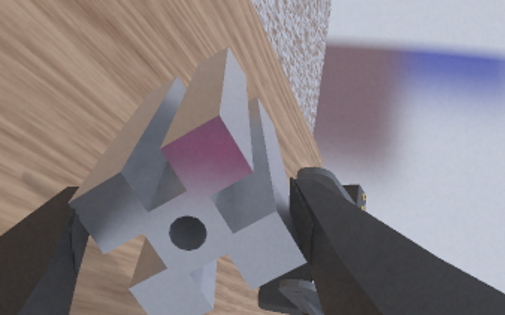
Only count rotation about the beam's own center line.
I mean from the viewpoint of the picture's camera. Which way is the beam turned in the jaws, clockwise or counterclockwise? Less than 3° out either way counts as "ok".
counterclockwise
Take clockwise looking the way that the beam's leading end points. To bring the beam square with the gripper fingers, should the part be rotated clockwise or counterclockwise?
clockwise
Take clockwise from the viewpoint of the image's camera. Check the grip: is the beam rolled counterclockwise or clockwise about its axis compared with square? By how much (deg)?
30° counterclockwise
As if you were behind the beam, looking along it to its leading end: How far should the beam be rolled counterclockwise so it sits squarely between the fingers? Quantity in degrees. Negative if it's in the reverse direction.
-30
